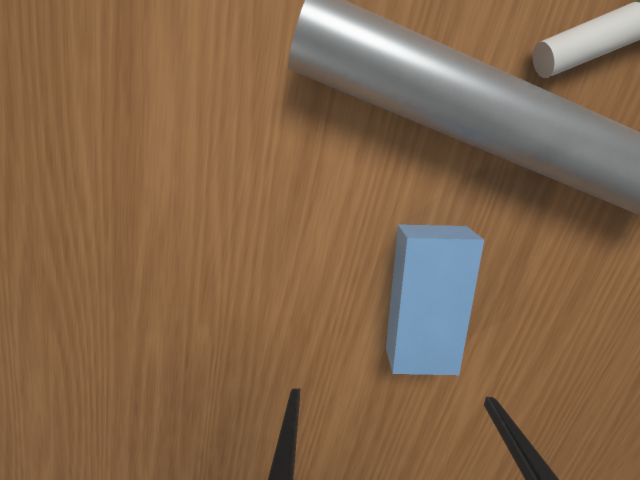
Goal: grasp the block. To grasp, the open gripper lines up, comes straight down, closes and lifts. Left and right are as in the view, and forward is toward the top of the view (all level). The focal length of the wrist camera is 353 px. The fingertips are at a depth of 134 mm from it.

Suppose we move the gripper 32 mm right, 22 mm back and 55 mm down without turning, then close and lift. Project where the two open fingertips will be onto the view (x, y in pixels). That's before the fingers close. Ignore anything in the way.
(365, 350) and (492, 356)

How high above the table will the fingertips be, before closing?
27 mm

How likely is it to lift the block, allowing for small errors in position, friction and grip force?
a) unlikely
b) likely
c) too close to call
a
